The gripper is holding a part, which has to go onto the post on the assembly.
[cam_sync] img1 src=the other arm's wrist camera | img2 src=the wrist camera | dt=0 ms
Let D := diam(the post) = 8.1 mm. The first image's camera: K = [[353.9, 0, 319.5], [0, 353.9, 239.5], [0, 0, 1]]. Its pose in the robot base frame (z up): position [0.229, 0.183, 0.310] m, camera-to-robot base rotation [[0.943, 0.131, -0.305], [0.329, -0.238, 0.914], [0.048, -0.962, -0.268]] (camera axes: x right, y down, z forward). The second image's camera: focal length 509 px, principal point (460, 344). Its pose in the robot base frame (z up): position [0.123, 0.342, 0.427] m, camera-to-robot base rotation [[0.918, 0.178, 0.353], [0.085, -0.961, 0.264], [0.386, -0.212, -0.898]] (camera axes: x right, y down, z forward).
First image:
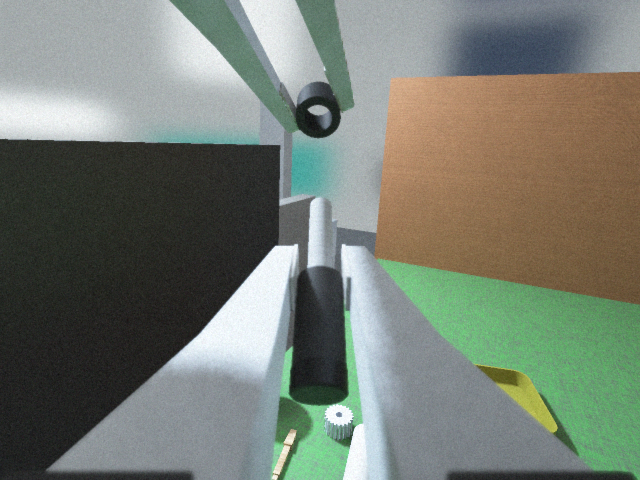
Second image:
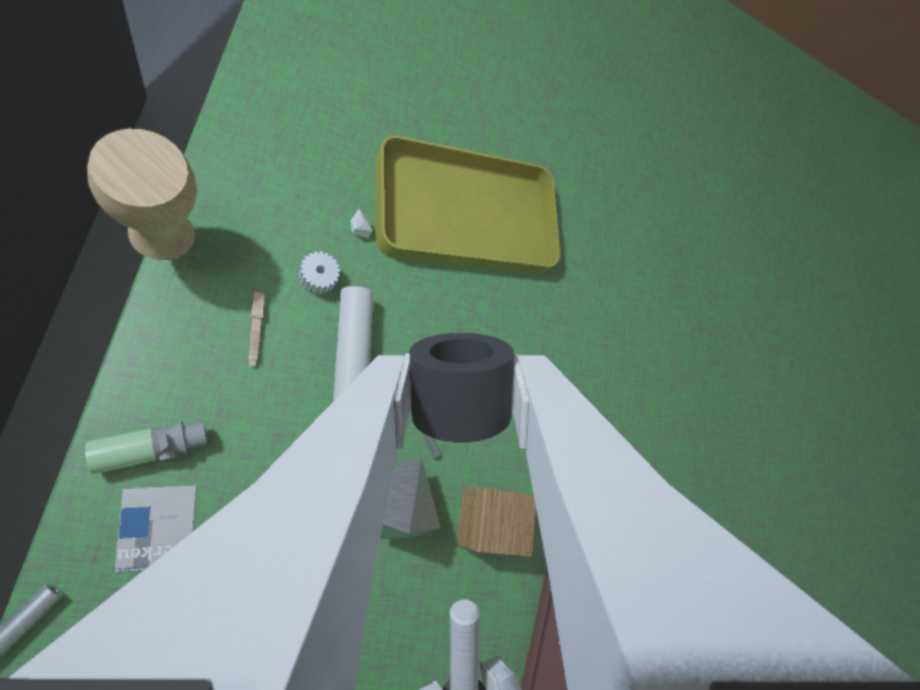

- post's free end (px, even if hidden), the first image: (321, 204)
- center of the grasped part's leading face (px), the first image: (318, 118)
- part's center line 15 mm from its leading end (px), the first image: (318, 103)
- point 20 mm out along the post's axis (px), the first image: (321, 172)
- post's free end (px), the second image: (464, 610)
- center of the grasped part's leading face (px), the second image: (461, 416)
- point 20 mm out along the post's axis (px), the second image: (465, 553)
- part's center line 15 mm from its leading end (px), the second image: (461, 355)
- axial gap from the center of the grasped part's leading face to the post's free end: 61.8 mm
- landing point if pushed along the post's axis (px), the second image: (461, 617)
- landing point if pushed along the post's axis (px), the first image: (315, 201)
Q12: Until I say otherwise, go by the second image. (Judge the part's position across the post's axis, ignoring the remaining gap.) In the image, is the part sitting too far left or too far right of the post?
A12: Left
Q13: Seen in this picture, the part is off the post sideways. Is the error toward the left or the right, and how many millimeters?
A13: Toward the left, 1.1 mm
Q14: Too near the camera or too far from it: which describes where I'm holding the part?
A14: Too near the camera.
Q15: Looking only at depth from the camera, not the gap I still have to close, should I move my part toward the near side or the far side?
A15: Toward the far side.
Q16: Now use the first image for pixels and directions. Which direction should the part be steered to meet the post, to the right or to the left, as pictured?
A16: It should be steered to the right.
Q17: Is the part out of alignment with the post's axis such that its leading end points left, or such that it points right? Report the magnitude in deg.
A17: 0°
